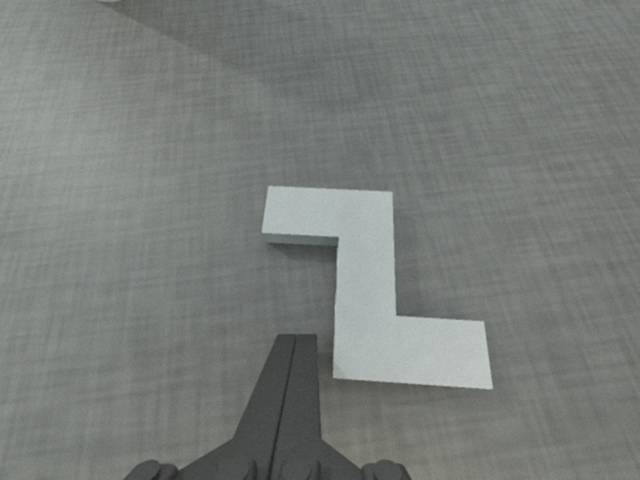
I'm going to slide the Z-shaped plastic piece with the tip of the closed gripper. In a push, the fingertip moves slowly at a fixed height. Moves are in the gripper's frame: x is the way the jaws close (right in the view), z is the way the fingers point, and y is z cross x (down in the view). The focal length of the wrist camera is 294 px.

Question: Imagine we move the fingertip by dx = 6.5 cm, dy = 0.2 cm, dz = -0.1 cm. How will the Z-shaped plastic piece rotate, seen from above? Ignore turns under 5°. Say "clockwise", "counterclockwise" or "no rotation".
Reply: counterclockwise

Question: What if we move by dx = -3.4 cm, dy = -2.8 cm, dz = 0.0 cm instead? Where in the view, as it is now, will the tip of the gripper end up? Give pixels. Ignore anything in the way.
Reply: (198, 279)

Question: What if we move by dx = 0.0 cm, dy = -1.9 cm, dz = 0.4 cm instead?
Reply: (297, 299)
